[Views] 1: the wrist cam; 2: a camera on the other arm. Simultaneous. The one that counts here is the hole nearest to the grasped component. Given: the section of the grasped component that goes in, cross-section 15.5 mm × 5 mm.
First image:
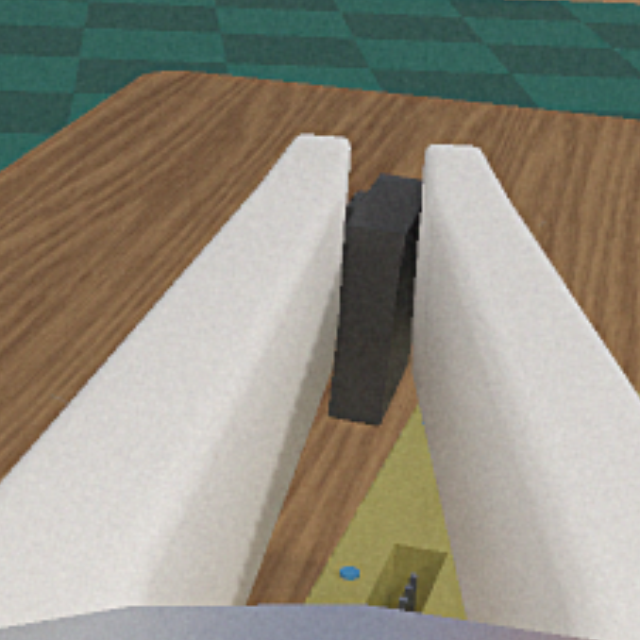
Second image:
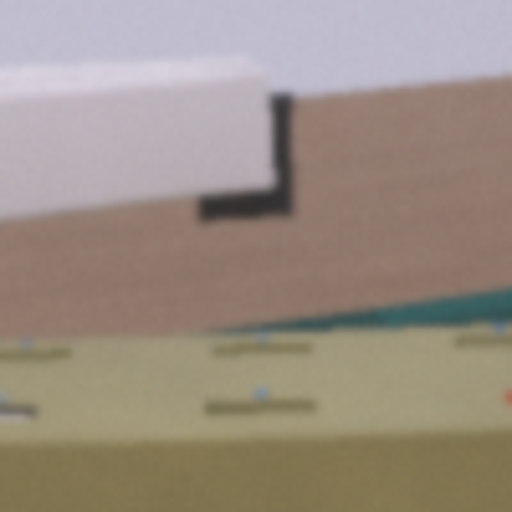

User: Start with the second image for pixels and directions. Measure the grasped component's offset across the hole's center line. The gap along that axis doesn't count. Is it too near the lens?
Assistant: No
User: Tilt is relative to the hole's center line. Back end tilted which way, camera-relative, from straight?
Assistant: Toward the camera.
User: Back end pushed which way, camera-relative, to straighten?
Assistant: Away from the camera.
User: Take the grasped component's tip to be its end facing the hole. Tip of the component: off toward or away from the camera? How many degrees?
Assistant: Away, 3°
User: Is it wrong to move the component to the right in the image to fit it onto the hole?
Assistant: No
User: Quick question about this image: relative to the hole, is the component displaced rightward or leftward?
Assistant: It's displaced leftward.
